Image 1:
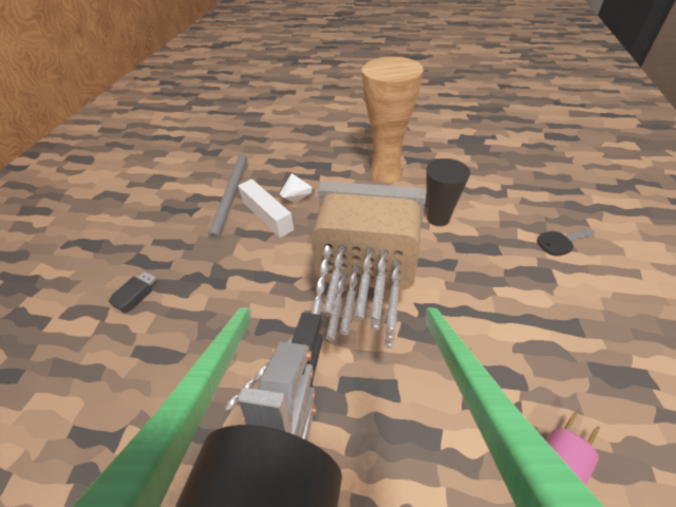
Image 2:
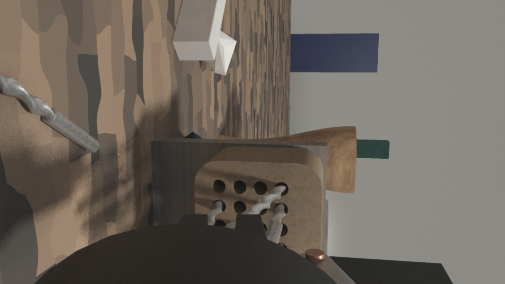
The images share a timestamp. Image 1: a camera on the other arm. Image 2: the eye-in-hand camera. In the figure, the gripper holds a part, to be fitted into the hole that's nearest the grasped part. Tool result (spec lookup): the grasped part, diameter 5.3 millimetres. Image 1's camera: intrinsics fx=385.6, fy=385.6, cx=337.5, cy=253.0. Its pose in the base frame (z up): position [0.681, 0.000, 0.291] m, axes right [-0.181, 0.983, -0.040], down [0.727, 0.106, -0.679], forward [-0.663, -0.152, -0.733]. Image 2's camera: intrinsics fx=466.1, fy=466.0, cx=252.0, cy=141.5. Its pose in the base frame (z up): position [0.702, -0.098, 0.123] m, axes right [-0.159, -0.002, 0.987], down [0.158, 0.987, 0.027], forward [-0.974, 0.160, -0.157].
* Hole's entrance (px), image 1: x=328, y=246
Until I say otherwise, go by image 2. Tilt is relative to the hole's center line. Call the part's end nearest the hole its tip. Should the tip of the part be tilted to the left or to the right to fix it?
The tip should be tilted to the left.
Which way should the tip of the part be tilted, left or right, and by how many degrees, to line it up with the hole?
Left, 11.0 degrees
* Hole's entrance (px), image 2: x=281, y=189
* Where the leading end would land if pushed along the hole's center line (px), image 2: x=281, y=189
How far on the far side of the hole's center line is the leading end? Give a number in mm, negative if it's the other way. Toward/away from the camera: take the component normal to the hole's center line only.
0
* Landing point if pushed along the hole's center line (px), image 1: x=328, y=247
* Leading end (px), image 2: x=280, y=189
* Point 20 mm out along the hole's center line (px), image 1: x=322, y=269
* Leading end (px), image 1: x=328, y=247
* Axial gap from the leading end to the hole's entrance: 1 mm
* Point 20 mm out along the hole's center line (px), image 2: x=276, y=202
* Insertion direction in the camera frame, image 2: [0.16, -0.17, 0.97]
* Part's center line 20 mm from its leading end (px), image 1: x=323, y=273
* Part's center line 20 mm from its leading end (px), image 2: x=265, y=202
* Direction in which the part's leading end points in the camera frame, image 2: [0.36, -0.16, 0.92]
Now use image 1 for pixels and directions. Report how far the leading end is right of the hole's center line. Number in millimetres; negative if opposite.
0
